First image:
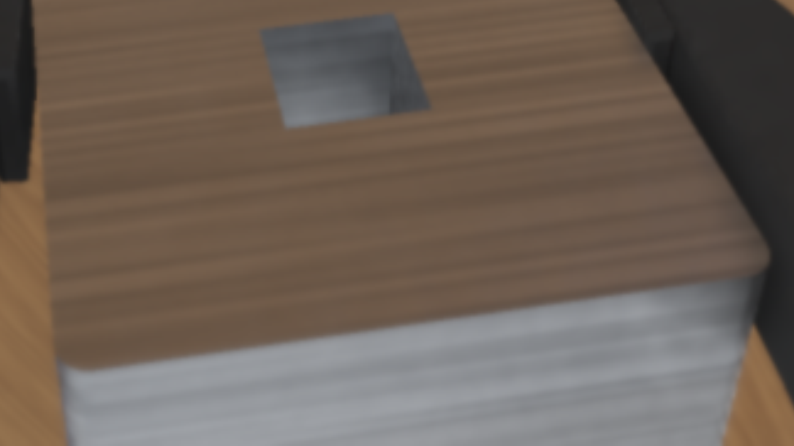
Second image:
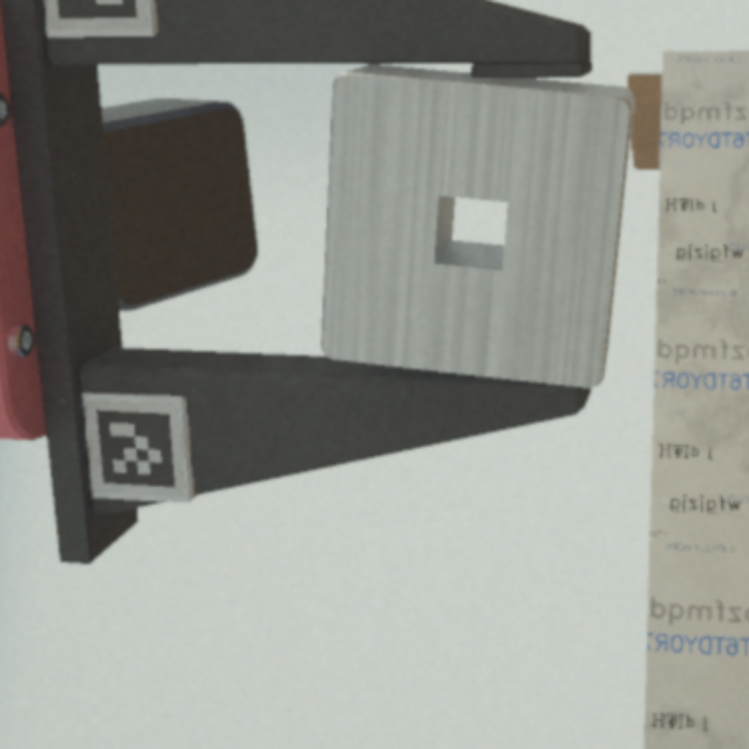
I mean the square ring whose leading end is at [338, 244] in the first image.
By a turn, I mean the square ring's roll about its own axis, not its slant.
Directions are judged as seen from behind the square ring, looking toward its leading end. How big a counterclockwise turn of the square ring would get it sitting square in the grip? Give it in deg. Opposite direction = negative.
-5
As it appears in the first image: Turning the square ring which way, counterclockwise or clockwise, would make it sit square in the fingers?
clockwise
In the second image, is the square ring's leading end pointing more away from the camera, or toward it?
toward
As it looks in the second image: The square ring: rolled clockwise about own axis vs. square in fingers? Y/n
yes
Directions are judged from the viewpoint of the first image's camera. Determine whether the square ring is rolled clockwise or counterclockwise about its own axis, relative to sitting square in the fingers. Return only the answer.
counterclockwise
